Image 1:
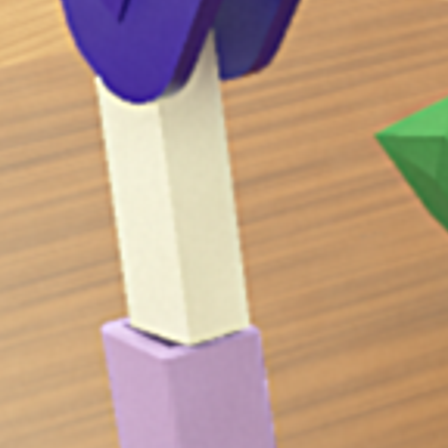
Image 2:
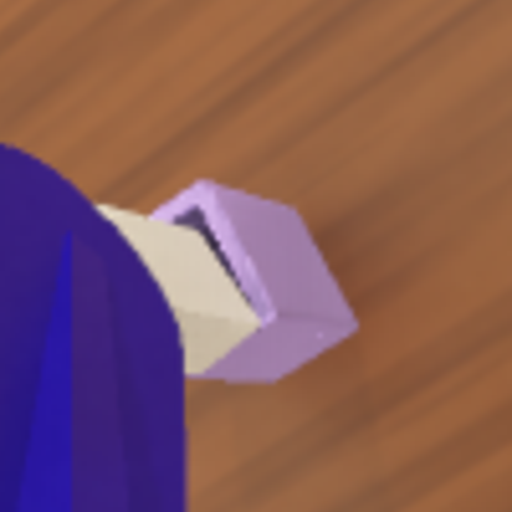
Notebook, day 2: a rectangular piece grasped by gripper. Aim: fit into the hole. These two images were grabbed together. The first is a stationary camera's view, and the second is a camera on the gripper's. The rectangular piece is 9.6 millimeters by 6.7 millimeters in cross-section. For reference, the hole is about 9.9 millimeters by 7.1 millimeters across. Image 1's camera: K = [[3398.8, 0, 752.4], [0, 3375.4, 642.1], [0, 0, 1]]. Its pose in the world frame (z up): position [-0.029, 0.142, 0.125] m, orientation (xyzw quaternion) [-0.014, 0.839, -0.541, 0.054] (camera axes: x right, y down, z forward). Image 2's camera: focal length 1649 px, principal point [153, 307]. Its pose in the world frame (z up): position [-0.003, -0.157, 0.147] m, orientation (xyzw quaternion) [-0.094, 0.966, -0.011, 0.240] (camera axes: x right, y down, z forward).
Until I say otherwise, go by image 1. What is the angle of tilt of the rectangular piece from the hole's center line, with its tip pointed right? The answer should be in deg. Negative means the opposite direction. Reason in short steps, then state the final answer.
Tip at [190, 326]
20 mm back along its center line: [162, 118]
If it were straight, that would be at [159, 119]
The difference has a component of 3.8 px right
At about 11.08 px/mm, that's 3.8 / 11.08 = 0.3 mm
Its tail end leans asin(0.3 / 20) = 1° that way, so its tip points left
=> -1
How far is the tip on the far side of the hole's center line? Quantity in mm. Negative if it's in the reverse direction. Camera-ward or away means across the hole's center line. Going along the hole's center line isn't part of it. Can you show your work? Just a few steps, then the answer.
Image 1: tip at [190, 326], hole at [179, 326]
Image 2: tip at [198, 302], hole at [189, 278]
Let g be the gap along the axis, d the offset away from image 1's camera, and s the offset to the right in image 1
s ≈ 1.0 mm
In image 1 it looks -0.1 mm out along the axis: 0.95 g + 0.31 d = -0.1
In image 2 it looks 1.8 mm across the axis (down is positive): -0.96 d - 0.27 s = 1.8
Solving: g = 0.6 mm, d = -2.2 mm
=> -2.2
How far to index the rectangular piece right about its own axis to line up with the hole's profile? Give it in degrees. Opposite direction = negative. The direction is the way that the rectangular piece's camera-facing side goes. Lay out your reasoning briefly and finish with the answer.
Across its tip, its midline runs from [160, 335] to [219, 316]
Matched to the hole, that would run from [158, 334] to [222, 317]
So it's rolled about 7° right
=> -7
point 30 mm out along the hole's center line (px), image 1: [131, 14]
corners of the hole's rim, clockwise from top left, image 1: [122, 324], [188, 305], [237, 328], [170, 347]
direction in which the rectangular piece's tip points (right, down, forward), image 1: [0.06, 0.91, 0.40]
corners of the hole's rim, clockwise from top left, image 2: [130, 249], [196, 204], [250, 308], [182, 352]
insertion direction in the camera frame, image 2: [0.46, 0.07, 0.88]
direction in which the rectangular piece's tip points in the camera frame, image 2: [0.45, 0.07, 0.89]
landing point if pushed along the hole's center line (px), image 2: [201, 303]
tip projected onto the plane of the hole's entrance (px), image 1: [191, 331]
